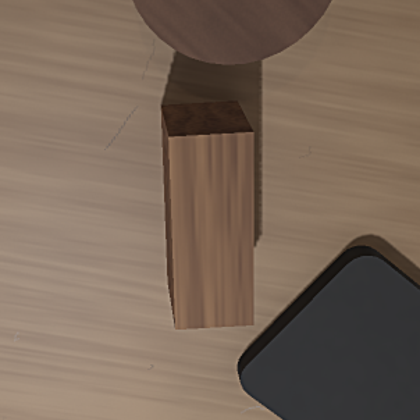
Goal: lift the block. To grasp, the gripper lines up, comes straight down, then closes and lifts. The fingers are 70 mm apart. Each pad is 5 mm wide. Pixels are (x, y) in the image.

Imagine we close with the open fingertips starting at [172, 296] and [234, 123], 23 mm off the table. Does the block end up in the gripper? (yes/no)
no
